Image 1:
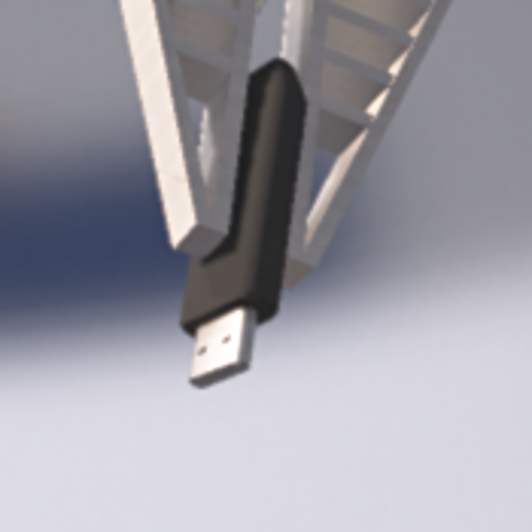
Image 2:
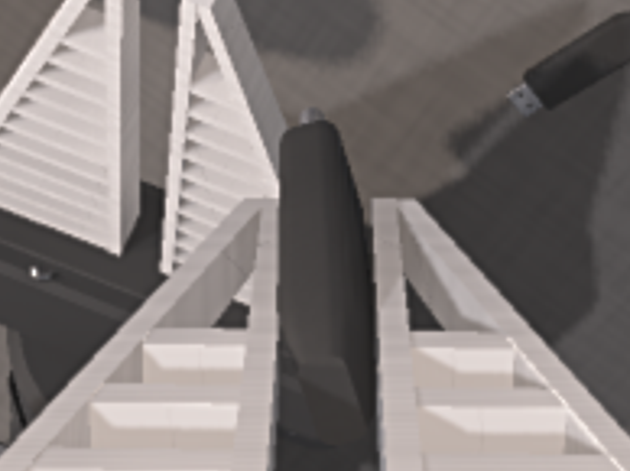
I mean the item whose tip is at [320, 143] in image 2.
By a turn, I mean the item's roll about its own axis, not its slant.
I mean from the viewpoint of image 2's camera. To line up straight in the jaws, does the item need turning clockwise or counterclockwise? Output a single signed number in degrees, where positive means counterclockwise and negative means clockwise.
-17
